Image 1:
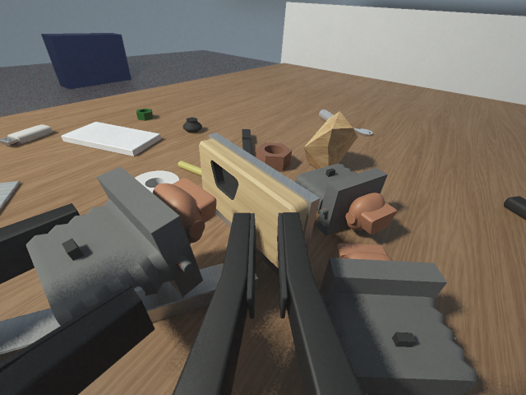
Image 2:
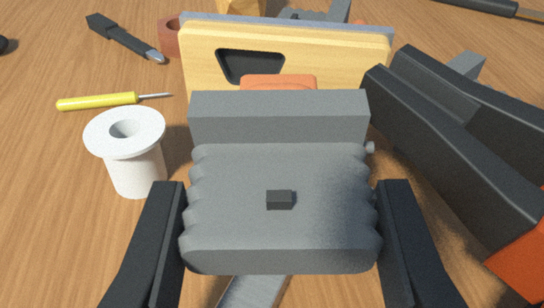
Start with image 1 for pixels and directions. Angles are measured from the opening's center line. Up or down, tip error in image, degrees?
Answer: Up 10°

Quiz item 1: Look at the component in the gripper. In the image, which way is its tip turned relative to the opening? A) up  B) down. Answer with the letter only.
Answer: A

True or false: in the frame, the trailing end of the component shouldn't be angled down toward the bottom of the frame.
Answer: True

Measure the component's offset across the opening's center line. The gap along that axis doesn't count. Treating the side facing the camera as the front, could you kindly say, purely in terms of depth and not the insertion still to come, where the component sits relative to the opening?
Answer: In front of it

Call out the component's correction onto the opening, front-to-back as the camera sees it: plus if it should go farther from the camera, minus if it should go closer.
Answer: +14.6 mm

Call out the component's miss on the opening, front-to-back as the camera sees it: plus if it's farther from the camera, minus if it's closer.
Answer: -14.6 mm

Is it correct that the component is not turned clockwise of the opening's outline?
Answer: Yes

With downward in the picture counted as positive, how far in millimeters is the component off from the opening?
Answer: +4.4 mm
